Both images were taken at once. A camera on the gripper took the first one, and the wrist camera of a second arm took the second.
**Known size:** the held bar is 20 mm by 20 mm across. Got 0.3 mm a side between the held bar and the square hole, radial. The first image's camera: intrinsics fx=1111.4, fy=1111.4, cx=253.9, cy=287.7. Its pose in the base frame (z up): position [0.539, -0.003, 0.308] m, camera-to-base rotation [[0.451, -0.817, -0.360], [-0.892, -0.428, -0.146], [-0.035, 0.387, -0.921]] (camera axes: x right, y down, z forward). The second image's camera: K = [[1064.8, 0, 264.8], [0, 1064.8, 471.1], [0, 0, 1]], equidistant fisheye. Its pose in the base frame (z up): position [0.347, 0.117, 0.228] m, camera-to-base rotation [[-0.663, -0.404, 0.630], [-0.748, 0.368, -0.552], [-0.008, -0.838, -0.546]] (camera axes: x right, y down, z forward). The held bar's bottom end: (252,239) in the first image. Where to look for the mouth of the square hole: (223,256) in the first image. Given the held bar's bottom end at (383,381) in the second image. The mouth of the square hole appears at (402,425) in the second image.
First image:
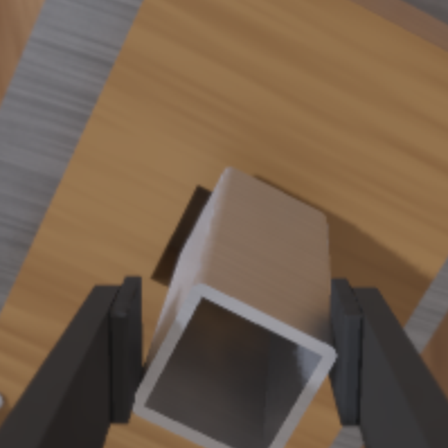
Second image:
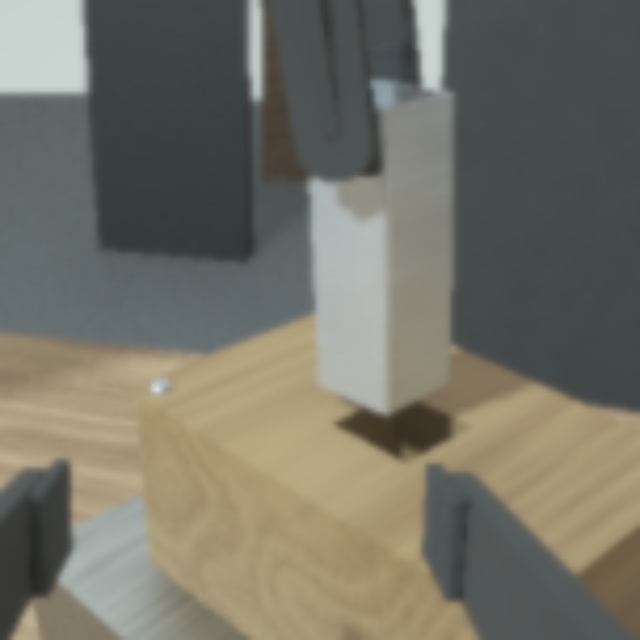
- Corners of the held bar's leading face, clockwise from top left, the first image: (227,164), (329,216), (276,310), (176,261)
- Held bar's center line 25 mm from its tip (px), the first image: (245,287)
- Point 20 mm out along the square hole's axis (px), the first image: (216,300)
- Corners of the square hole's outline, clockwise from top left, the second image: (330,423), (398,390), (473,427), (405,464)
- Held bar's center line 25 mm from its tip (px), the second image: (382,268)
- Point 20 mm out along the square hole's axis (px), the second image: (407,336)
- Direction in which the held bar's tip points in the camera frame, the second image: [0.06, 0.84, 0.53]
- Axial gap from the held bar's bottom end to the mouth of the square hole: 6.1 mm
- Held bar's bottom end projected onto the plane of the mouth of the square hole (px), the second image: (382,407)
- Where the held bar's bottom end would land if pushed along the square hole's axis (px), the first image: (253,227)
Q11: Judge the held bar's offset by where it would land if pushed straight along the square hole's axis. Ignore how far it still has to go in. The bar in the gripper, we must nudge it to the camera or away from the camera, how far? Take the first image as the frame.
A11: Away from the camera, 6.5 mm.
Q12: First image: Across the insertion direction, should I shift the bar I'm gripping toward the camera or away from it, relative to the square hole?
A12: I should shift it away from the camera.
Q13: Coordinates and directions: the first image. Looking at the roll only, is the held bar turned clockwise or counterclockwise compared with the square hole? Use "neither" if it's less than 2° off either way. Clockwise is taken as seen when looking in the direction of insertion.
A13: neither
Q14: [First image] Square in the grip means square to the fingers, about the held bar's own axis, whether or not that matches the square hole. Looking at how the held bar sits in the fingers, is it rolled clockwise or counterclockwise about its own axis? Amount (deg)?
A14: 26° clockwise
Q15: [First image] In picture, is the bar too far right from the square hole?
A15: Yes
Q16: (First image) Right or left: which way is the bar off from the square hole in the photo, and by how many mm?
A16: Right, 4.7 mm
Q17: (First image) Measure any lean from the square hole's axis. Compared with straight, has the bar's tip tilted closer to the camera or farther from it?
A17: Farther from the camera.
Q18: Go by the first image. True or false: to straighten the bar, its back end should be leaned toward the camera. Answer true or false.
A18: false
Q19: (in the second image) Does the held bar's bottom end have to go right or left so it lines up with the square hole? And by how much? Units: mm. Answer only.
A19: 4.3 mm right
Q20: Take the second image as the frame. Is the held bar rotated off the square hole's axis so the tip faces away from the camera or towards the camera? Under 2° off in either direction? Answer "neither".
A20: neither
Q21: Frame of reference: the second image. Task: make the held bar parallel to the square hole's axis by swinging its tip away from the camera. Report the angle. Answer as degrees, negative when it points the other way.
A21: 0
